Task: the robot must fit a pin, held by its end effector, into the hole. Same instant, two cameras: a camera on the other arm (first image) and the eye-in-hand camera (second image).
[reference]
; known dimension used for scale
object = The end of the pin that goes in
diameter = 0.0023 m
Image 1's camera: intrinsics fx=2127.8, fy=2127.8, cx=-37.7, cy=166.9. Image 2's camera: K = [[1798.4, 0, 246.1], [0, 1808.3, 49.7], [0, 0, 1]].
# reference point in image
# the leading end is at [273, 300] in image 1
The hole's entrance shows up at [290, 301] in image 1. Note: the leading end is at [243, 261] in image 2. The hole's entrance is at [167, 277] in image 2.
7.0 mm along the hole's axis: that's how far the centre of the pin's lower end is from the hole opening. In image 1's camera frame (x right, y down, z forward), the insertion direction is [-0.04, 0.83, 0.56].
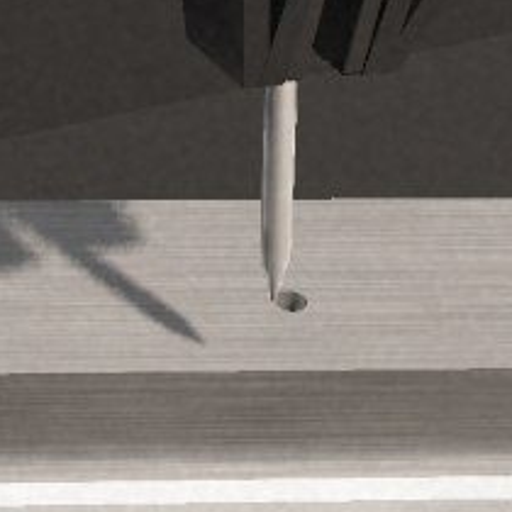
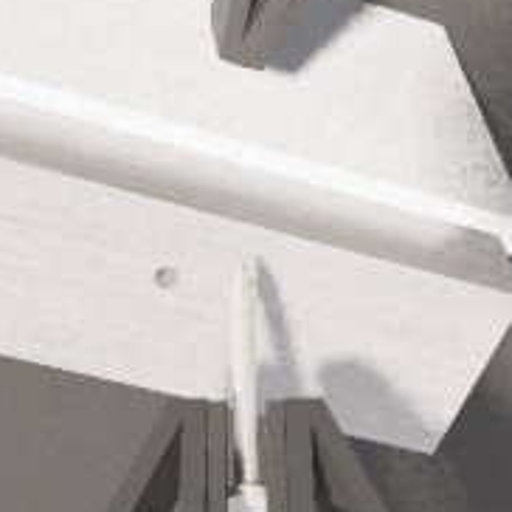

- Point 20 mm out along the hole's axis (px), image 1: [322, 93]
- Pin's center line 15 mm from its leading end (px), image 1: [280, 109]
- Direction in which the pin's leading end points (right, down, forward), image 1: [0.00, 0.97, 0.26]
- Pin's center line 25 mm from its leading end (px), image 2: [246, 492]
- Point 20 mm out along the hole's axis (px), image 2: [186, 408]
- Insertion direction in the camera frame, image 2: [-0.13, -0.51, 0.85]
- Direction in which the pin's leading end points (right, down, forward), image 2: [-0.01, -0.75, 0.66]
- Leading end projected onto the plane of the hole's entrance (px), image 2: [234, 219]
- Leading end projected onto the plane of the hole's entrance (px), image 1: [262, 371]

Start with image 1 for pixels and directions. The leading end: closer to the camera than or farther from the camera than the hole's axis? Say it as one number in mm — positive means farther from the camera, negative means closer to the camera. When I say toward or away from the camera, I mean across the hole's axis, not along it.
-10

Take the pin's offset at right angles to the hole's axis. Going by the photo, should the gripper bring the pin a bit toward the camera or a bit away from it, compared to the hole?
A bit away from the camera, 10 mm.

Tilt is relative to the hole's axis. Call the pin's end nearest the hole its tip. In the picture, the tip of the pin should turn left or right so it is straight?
left

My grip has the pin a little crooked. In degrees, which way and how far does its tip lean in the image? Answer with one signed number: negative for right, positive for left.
-6°

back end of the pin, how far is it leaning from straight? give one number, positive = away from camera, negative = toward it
+18°

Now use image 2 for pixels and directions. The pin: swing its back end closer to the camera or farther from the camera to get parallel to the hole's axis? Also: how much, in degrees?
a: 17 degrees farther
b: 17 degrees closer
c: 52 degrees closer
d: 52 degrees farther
b

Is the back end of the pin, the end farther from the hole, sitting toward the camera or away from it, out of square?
Away from it
